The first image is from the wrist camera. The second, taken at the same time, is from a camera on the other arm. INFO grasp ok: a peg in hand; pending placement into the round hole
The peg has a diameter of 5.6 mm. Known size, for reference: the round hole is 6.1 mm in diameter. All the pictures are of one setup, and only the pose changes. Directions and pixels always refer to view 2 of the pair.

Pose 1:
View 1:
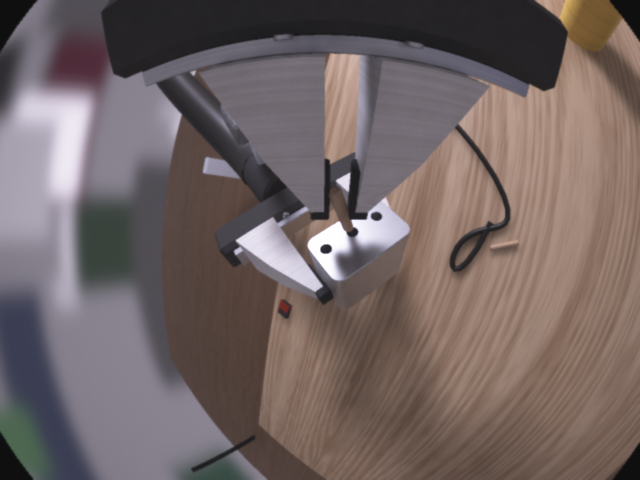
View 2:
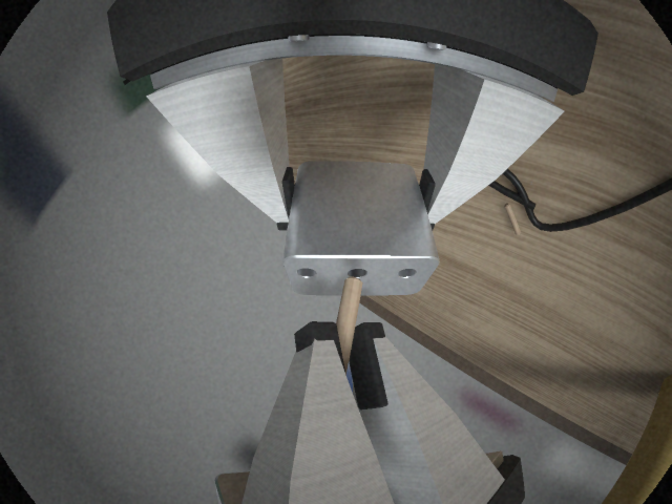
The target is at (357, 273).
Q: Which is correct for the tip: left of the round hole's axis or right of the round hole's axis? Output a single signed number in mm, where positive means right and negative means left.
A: -1.1
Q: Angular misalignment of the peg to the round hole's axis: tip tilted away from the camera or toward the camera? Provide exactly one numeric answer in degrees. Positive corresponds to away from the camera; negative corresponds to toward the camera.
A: -3
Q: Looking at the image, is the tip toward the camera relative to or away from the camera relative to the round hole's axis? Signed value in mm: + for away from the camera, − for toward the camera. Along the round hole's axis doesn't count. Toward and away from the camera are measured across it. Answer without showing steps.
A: -1.7
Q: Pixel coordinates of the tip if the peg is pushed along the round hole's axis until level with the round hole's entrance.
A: (353, 271)

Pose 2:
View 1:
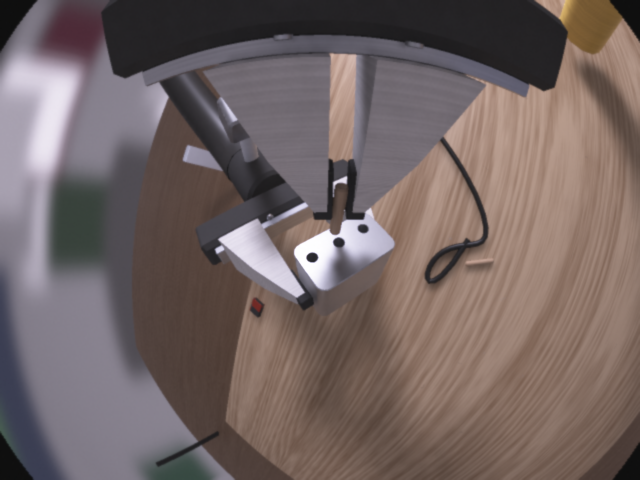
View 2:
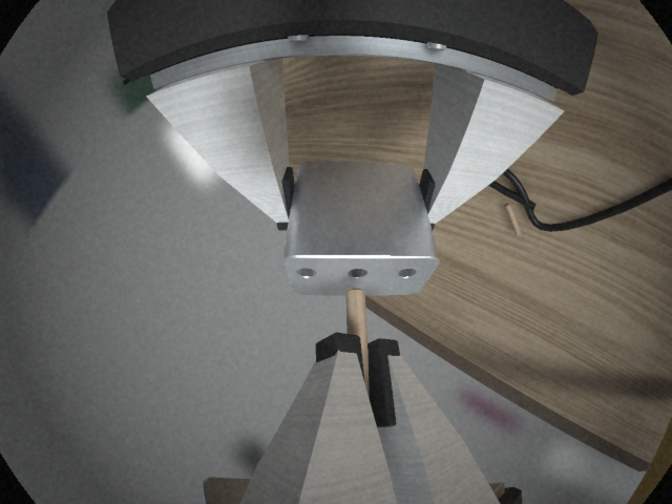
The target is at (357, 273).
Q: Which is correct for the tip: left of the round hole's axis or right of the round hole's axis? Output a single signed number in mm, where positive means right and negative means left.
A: -0.9
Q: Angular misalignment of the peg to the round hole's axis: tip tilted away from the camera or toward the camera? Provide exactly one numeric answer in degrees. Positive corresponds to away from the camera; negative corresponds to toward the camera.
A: -3
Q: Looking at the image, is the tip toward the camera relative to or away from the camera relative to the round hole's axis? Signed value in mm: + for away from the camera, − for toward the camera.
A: -2.8
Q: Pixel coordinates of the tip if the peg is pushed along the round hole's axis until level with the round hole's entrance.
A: (354, 269)

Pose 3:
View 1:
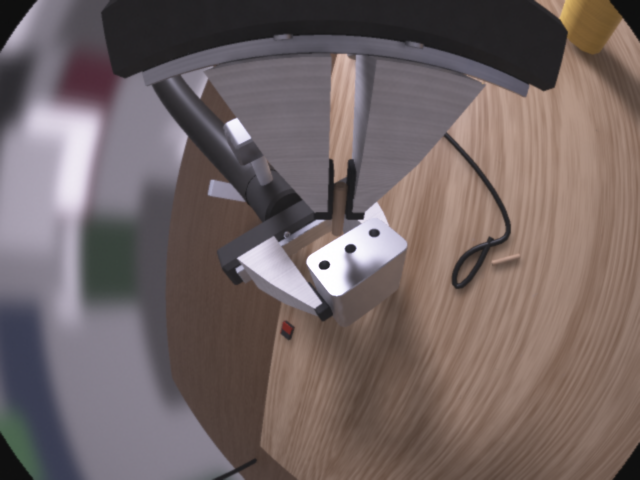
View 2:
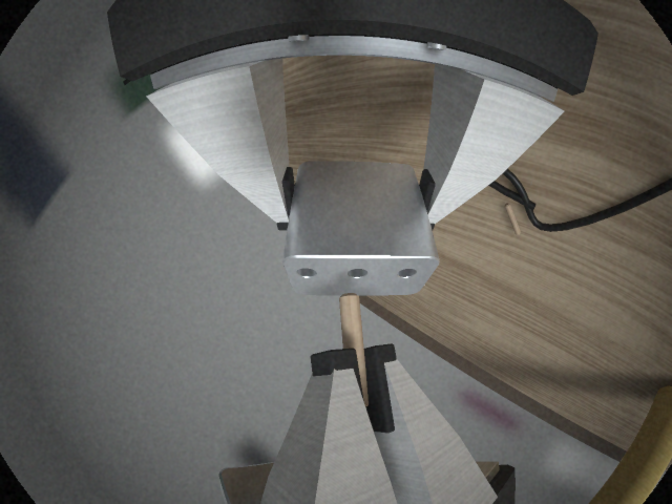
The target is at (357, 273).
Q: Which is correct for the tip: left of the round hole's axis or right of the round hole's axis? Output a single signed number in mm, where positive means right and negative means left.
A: -2.8
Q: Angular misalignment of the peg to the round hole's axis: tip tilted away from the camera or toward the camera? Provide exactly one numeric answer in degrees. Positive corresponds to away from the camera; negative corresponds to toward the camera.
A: -11
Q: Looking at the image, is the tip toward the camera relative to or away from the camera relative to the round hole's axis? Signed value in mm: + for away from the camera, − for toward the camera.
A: -6.0
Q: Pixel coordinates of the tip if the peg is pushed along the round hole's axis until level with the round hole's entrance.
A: (348, 264)

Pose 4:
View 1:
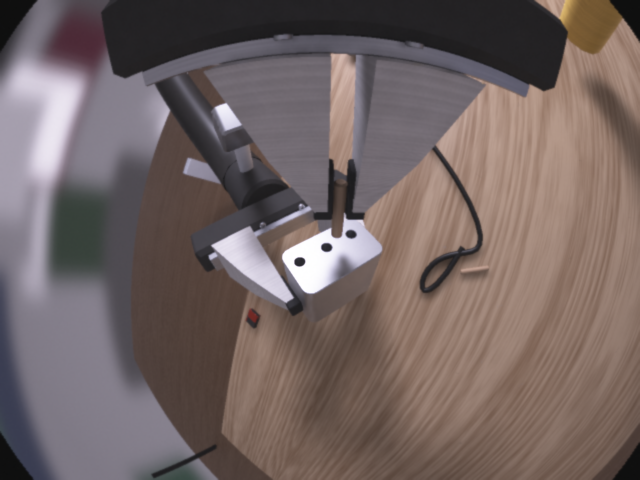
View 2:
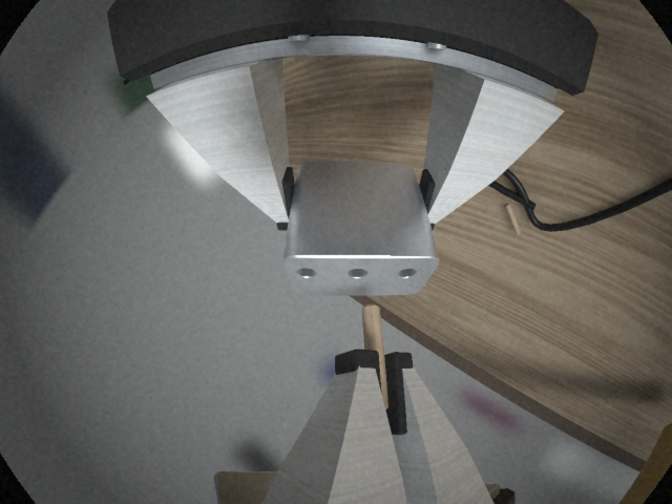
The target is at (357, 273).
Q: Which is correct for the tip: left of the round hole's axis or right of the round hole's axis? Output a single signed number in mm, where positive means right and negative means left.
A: 3.6
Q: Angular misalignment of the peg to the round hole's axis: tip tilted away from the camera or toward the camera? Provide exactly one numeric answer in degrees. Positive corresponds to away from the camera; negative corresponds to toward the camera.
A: 2
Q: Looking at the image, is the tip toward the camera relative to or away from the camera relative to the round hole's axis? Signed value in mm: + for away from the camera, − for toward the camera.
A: 3.2
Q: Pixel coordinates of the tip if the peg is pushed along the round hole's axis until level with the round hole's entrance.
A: (368, 277)

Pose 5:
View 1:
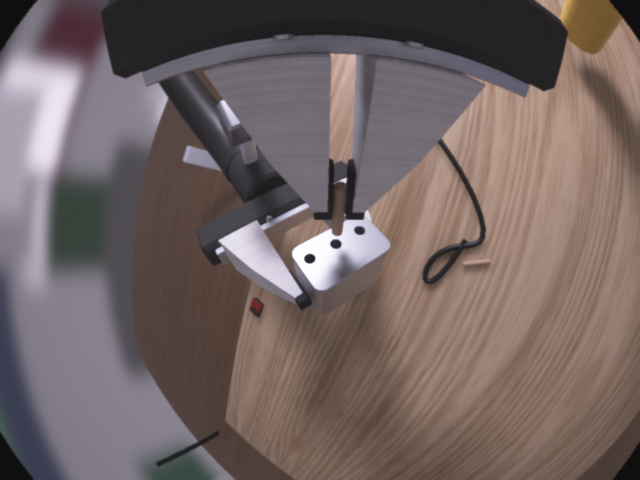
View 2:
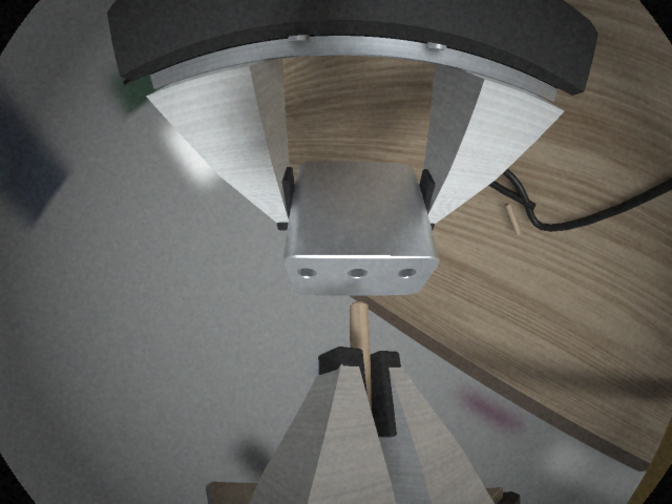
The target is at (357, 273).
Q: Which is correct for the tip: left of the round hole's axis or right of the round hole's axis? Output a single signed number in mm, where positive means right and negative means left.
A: 0.0
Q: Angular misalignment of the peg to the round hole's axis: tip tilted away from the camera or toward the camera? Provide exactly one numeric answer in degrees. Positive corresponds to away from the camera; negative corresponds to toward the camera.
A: 0
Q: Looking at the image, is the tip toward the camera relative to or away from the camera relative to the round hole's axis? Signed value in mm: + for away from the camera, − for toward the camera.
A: 0.0
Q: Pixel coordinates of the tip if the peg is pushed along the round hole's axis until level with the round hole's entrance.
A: (357, 273)
